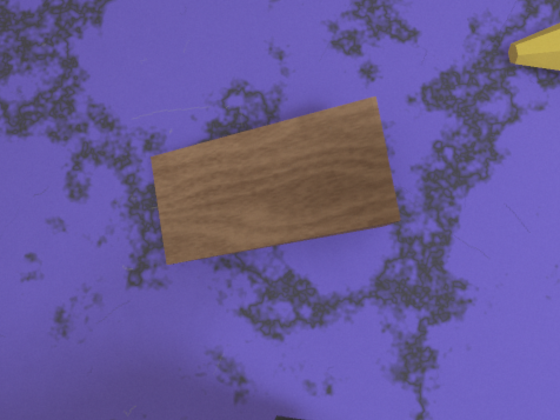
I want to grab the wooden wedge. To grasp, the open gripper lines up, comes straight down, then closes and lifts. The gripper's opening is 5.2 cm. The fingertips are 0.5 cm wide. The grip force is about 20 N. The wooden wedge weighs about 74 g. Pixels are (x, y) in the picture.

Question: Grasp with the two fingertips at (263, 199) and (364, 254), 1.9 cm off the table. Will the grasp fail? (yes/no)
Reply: yes
